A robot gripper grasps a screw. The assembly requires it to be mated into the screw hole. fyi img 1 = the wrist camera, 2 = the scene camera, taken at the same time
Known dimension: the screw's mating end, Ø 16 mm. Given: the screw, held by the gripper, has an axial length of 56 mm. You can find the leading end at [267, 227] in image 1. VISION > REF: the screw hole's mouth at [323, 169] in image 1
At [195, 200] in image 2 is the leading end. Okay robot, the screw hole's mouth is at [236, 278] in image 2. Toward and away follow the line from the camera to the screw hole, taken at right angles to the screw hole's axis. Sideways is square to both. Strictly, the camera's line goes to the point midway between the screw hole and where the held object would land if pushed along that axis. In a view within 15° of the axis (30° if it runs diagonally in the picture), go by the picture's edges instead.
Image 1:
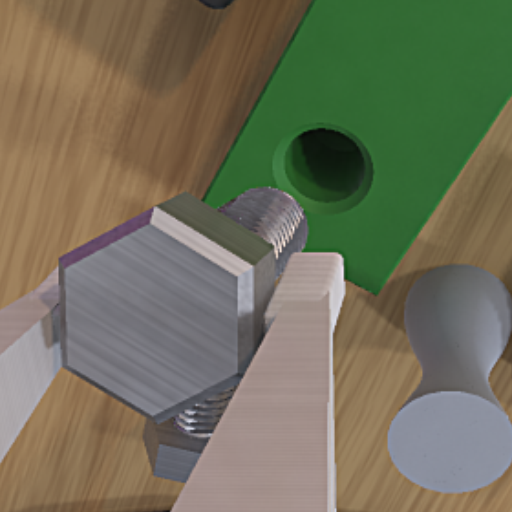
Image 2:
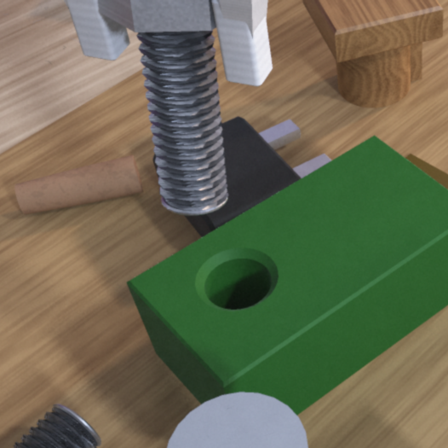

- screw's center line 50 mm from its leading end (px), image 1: [169, 306]
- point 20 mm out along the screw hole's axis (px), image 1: [305, 212]
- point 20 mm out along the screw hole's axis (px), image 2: [222, 224]
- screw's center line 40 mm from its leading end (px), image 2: [175, 29]
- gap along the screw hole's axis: 26.3 mm
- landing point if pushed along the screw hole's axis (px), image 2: [215, 273]
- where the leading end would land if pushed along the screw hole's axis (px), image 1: [295, 169]
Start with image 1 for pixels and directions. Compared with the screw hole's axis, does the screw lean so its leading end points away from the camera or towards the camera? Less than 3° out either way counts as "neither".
away
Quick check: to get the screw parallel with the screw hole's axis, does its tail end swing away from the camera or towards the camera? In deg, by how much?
away, 13.8°
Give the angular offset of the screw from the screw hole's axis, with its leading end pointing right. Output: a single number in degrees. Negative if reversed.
7.7
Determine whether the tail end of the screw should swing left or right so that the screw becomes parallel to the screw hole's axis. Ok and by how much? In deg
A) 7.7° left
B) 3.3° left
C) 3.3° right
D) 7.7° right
D
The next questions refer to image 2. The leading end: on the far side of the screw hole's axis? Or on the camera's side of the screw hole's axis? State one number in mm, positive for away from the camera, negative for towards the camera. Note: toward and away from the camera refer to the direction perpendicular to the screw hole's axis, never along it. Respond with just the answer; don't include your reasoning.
3.5
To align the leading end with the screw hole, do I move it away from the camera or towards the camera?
towards
